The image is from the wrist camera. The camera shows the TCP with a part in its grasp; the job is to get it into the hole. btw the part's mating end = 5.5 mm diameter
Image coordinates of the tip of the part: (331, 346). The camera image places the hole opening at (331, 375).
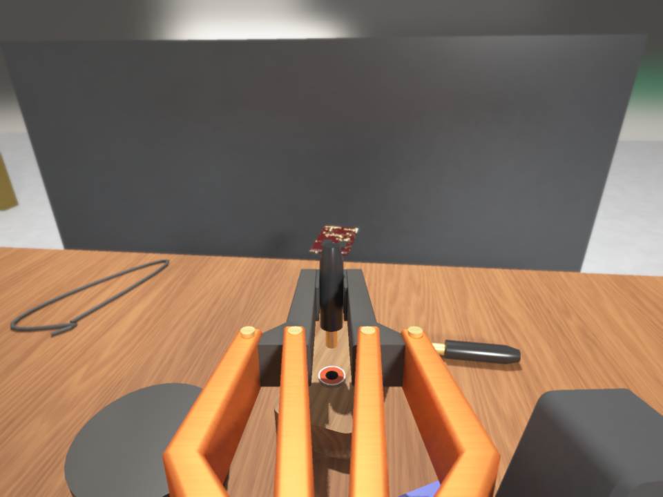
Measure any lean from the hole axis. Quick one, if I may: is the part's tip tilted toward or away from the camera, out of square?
Toward
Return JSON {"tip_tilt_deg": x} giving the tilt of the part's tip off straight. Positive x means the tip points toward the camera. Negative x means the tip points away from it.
{"tip_tilt_deg": 4.4}
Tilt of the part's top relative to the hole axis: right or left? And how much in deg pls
0.4 degrees right
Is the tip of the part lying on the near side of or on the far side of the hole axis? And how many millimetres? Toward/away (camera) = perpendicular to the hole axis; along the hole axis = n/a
3 mm to the far side
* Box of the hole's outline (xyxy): [325, 370, 338, 379]
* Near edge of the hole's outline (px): (331, 379)
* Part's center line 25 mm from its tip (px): (331, 298)
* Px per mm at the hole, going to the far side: 1.5
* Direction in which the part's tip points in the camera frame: [0.00, 0.94, 0.35]
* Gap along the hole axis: 14 mm
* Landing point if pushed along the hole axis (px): (331, 370)
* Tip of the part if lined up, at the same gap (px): (331, 351)
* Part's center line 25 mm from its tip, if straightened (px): (331, 300)
